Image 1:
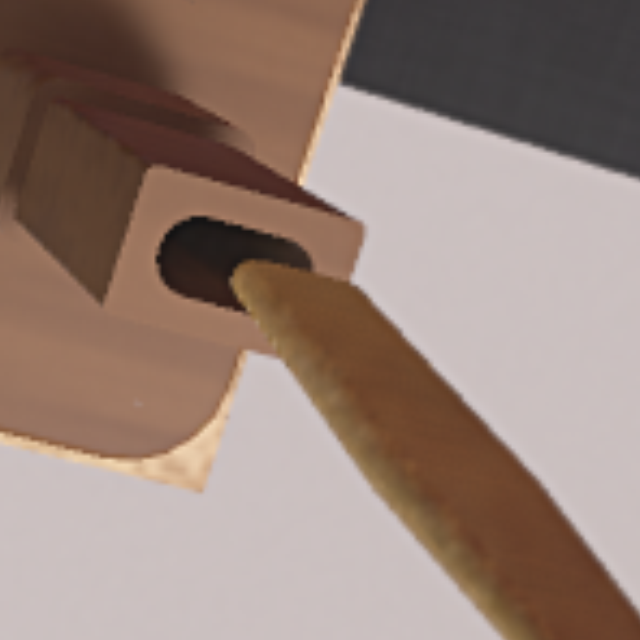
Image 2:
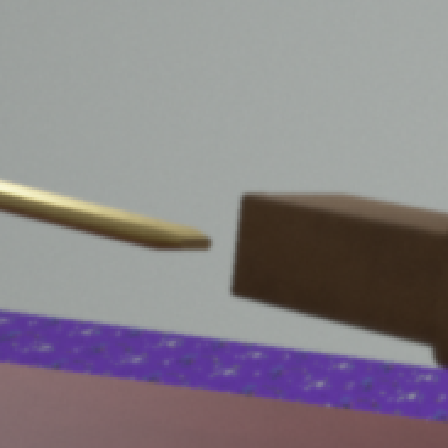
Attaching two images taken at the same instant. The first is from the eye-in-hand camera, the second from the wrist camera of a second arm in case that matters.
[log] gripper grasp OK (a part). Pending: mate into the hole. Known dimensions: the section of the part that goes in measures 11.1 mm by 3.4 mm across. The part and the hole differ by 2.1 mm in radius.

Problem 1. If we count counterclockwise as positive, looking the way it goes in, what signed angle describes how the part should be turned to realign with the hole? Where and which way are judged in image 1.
-3°
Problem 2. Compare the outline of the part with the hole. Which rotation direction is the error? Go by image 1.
Counterclockwise
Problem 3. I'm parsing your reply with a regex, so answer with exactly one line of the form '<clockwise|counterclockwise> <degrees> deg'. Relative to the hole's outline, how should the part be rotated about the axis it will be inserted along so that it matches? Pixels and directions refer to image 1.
clockwise 3 deg
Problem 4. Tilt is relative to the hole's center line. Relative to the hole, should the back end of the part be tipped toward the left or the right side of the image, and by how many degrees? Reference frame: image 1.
Toward the right side, 8 degrees
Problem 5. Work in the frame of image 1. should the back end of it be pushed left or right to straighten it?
right
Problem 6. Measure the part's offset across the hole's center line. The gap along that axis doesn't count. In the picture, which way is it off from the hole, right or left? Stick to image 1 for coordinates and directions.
left
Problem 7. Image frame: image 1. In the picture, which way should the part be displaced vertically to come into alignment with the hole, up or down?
Down
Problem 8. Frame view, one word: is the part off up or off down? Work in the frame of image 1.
up
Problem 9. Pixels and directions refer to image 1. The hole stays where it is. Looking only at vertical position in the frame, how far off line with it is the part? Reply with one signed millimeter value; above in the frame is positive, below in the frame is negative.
+3 mm
